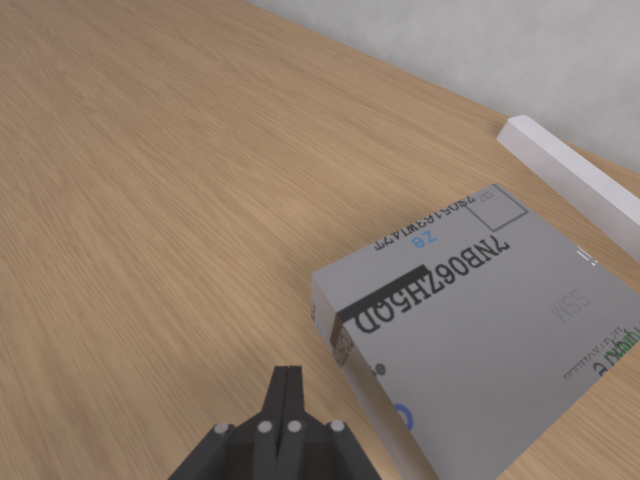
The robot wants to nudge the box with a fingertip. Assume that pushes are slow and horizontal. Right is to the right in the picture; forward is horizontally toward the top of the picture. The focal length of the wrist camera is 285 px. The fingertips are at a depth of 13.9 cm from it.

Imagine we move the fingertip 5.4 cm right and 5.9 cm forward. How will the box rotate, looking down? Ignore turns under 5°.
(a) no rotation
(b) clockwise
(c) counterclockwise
b

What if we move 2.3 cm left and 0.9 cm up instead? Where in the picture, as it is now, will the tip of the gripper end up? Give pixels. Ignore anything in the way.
(236, 379)

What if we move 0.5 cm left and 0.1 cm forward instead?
(278, 380)

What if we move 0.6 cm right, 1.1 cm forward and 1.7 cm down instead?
(301, 365)

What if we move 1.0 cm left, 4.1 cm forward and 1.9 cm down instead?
(278, 314)
